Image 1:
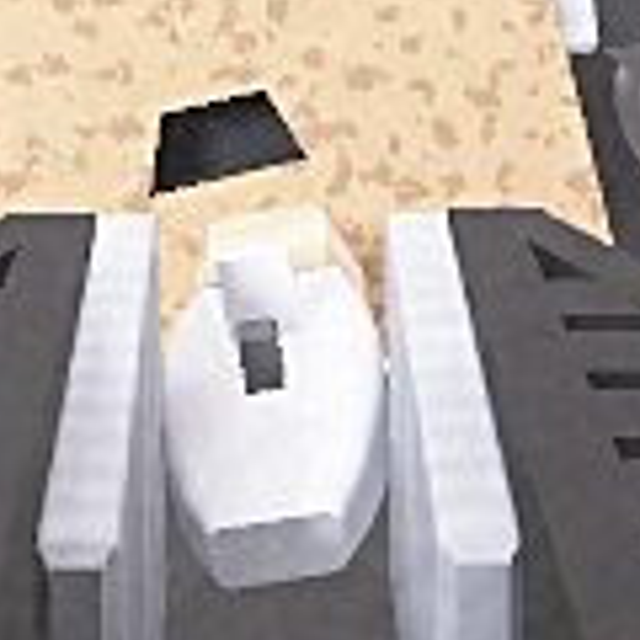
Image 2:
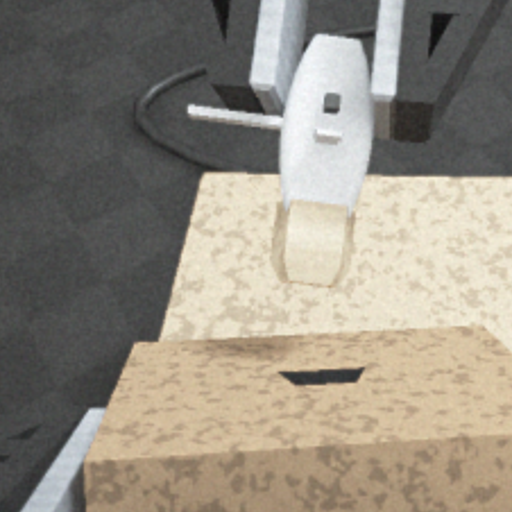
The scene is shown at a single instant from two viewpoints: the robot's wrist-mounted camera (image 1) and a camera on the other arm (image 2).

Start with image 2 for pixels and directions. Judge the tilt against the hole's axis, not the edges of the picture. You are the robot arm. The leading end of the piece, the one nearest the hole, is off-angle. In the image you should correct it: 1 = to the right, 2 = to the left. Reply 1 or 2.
1
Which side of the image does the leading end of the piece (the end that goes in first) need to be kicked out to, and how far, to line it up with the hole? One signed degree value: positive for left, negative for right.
-8°
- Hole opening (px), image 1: (221, 139)
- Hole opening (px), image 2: (324, 376)
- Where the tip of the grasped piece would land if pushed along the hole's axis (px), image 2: (310, 362)
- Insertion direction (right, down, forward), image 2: [0.02, 1.00, 0.09]
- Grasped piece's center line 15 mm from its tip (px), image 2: (325, 139)
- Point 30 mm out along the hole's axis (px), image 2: (317, 62)
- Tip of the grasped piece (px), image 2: (308, 284)
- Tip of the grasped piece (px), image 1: (272, 236)
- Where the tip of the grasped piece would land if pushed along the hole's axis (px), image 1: (256, 217)
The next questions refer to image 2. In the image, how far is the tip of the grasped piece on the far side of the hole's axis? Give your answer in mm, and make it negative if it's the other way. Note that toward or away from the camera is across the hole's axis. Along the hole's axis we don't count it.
4.3
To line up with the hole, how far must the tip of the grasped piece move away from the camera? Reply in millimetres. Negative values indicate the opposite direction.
-4.3
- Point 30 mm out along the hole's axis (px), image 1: (283, 198)
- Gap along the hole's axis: 8.1 mm
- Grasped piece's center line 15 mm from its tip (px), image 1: (275, 393)
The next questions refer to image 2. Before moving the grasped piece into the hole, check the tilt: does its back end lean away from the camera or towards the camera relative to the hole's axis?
Away
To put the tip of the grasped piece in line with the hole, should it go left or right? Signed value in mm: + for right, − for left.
1.3
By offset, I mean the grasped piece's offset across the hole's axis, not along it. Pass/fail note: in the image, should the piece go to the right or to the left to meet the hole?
To the right
